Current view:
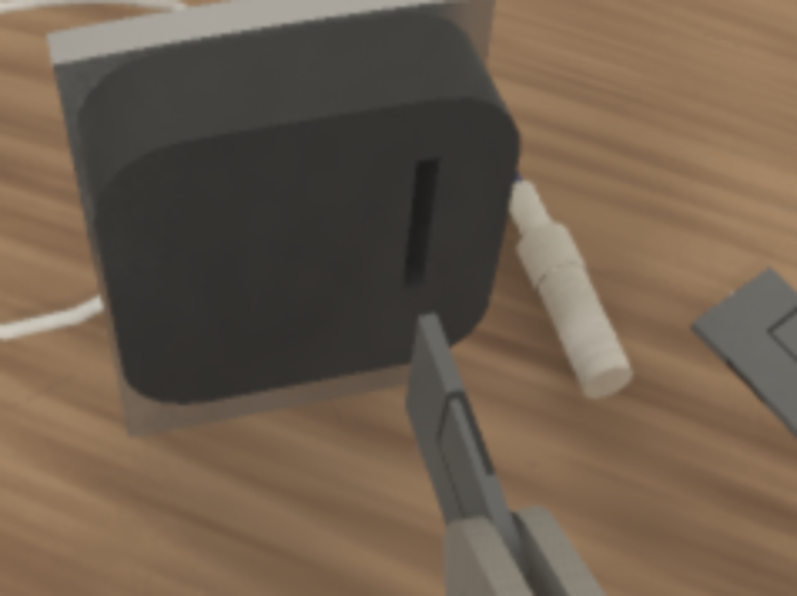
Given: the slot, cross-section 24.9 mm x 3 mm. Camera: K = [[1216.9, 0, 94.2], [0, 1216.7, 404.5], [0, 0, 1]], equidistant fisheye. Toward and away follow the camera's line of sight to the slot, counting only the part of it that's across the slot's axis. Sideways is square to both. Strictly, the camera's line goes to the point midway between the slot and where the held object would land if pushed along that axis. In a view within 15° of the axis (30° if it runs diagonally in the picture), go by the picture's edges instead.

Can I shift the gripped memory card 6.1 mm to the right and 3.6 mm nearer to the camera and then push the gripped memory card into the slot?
Not yet. Swing the gripped memory card's tail end 7.8° nearer to the camera, pivoting on its leading end. Roll it 3.3° clockwise, as seen from its tail end. Then make that move, and guide it straight in.
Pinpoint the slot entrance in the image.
(420, 227)
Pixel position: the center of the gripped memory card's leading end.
(418, 361)
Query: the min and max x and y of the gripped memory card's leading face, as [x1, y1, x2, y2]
[404, 311, 435, 404]
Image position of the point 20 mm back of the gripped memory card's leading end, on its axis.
(471, 509)
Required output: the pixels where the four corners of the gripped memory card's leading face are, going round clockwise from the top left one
(418, 316), (435, 311), (419, 400), (404, 404)
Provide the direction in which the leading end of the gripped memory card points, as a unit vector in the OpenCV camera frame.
[-0.21, -0.87, 0.44]
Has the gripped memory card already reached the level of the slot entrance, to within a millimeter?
No
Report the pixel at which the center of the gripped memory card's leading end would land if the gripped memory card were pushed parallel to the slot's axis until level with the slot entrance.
(382, 259)
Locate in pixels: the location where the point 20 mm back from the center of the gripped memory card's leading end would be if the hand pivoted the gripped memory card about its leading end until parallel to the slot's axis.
(466, 503)
